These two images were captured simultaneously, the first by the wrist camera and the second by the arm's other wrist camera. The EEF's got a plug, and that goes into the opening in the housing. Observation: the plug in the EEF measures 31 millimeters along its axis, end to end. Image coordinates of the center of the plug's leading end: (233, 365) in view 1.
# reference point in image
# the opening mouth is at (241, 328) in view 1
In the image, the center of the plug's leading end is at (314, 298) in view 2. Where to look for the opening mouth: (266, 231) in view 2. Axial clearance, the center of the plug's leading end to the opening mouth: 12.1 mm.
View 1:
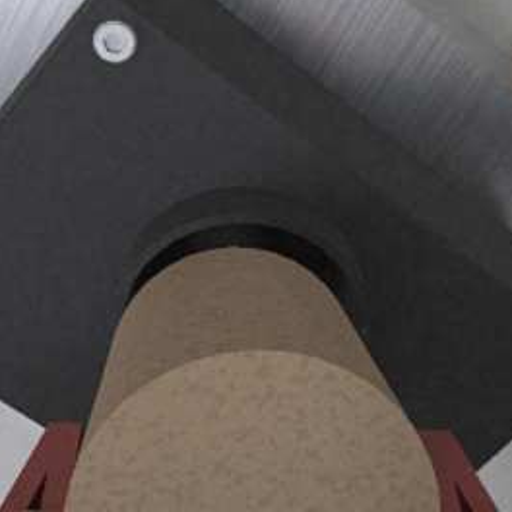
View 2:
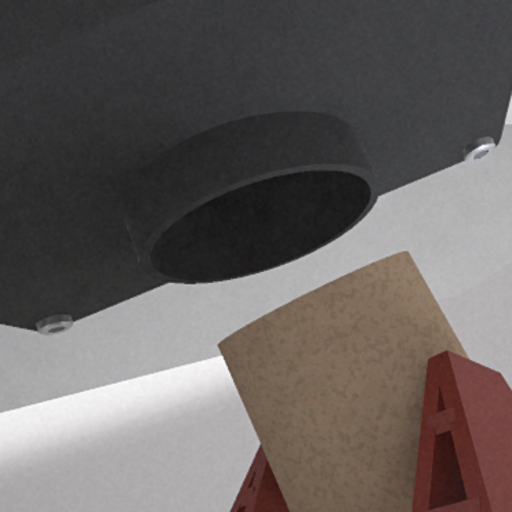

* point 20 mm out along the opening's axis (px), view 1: (244, 430)
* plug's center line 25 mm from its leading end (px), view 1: (248, 487)
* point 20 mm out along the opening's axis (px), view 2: (312, 353)
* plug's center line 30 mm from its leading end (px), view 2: (403, 474)
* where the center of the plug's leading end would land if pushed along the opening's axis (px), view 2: (286, 227)
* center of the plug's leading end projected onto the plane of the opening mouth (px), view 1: (232, 309)
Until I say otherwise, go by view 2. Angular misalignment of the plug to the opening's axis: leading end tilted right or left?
left
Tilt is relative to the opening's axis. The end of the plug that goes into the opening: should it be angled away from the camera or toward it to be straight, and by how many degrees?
Away from the camera, 10°
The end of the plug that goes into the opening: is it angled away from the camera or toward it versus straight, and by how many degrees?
Toward the camera, 10°
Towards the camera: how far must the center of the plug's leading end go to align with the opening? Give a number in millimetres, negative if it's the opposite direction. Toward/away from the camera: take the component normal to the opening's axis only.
1.3
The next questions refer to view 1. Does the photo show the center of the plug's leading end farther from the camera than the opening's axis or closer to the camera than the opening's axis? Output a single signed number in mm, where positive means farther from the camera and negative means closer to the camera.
-3.2
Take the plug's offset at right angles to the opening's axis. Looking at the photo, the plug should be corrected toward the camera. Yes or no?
No
